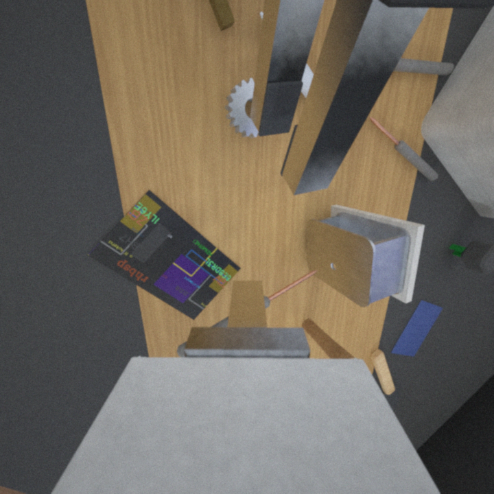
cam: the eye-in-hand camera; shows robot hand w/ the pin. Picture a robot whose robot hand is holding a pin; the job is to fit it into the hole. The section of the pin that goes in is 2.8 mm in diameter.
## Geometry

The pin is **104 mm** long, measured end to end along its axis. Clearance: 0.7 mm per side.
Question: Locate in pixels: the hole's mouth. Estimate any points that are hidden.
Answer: [333, 266]

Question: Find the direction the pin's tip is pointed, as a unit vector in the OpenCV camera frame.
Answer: [0.86, -0.47, 0.19]

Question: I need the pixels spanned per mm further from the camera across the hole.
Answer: 0.9

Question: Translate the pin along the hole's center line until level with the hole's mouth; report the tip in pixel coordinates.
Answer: [333, 264]

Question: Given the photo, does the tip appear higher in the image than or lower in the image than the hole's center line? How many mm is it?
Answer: 1.0 mm higher

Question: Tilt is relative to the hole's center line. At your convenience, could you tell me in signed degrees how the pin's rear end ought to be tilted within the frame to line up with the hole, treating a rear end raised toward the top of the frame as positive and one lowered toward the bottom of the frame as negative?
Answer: +12.7°

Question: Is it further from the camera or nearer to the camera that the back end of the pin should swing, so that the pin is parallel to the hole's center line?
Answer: nearer

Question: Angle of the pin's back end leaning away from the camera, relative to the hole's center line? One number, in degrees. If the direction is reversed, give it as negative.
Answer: 9.0
